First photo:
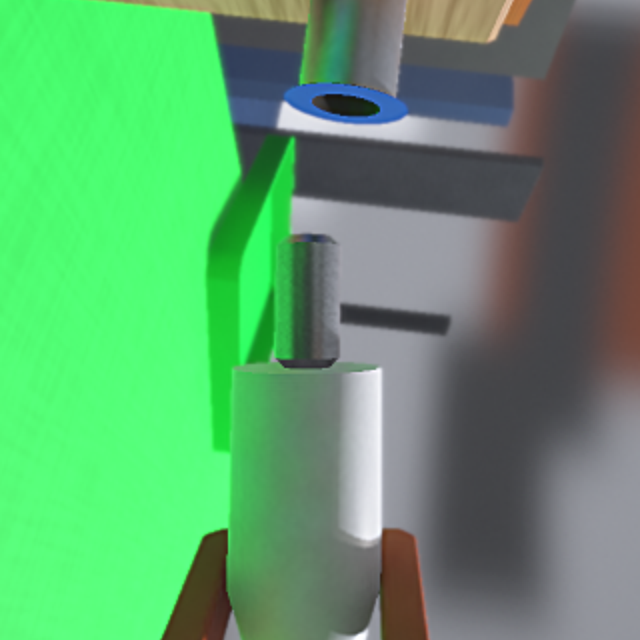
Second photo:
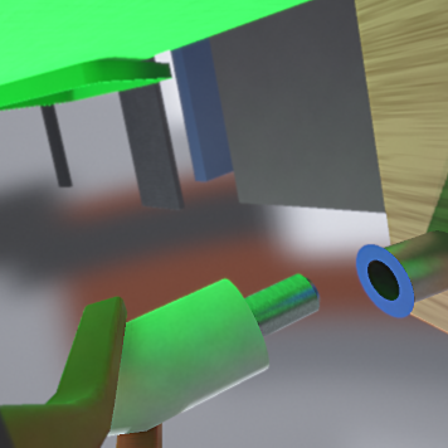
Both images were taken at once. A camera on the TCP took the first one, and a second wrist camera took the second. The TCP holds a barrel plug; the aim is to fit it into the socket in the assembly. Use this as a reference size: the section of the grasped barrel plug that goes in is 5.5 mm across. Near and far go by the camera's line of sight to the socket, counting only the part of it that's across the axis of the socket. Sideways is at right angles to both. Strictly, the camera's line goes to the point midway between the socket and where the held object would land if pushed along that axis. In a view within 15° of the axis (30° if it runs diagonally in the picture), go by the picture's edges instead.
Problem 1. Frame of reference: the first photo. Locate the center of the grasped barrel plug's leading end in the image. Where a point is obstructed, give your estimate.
(308, 236)
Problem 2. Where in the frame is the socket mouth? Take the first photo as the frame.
(345, 105)
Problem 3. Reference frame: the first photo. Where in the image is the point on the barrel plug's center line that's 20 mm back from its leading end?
(305, 479)
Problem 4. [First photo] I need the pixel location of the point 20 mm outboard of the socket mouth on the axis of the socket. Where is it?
(317, 337)
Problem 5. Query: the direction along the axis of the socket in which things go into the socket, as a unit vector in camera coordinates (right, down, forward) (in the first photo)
[0.11, -0.98, 0.13]
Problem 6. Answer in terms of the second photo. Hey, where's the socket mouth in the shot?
(383, 280)
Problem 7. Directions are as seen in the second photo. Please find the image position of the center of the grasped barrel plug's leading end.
(311, 290)
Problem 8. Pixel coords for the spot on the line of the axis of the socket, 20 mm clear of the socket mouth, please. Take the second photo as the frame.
(263, 322)
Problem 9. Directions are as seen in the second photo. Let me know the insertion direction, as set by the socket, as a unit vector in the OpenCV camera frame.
[0.95, -0.22, 0.24]
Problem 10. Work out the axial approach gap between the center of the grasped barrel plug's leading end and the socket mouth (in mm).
12
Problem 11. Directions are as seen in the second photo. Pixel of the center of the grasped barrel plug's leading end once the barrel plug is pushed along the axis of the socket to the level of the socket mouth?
(378, 266)
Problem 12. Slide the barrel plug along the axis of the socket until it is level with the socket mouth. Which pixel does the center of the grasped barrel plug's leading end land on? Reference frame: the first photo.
(325, 105)
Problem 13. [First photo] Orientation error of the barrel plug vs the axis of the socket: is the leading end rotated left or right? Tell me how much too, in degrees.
6.6° left
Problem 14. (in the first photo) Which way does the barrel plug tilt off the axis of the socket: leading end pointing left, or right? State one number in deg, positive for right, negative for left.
-6.6
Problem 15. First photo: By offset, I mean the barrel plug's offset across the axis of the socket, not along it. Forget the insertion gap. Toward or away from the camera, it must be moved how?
Toward the camera
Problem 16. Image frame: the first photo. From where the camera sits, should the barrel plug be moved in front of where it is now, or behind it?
in front
